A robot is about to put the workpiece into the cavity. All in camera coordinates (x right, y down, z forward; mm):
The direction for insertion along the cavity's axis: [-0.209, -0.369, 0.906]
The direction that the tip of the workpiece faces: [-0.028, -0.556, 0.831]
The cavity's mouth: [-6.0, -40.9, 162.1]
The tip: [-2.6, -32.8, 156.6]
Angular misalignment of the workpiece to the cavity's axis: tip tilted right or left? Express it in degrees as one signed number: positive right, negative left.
10

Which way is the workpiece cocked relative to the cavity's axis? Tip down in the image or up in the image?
Up

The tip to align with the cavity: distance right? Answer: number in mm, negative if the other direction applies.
-1.7

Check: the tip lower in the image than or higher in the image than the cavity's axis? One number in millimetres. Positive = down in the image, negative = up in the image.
5.4
